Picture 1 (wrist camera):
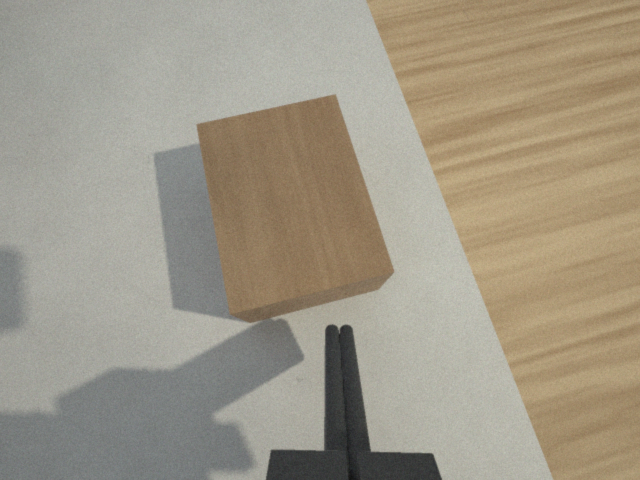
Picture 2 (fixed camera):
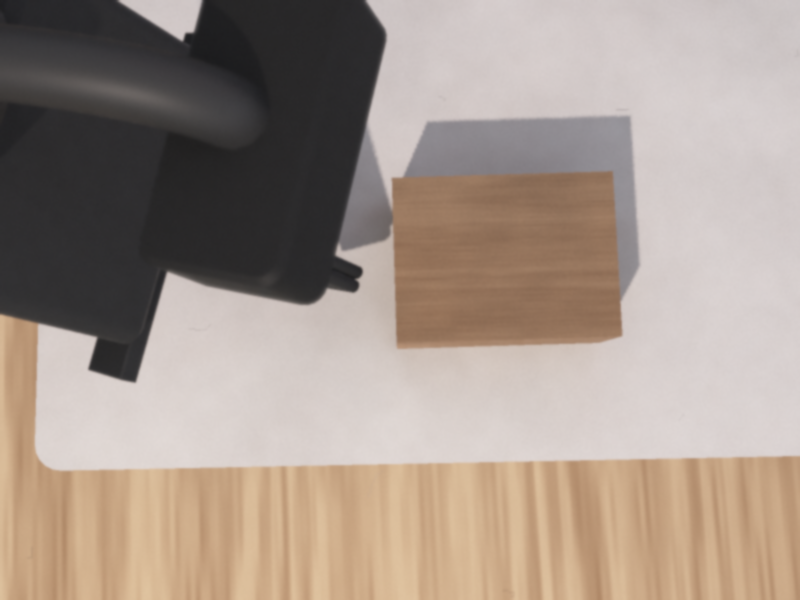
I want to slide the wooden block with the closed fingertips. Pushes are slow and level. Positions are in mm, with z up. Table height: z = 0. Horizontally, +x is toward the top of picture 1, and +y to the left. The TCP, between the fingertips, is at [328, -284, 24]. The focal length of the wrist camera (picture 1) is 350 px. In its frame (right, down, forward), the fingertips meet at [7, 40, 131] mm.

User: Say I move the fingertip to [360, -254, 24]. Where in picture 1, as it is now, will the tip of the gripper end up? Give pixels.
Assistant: [261, 262]

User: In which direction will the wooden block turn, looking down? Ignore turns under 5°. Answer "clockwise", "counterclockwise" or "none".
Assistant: clockwise
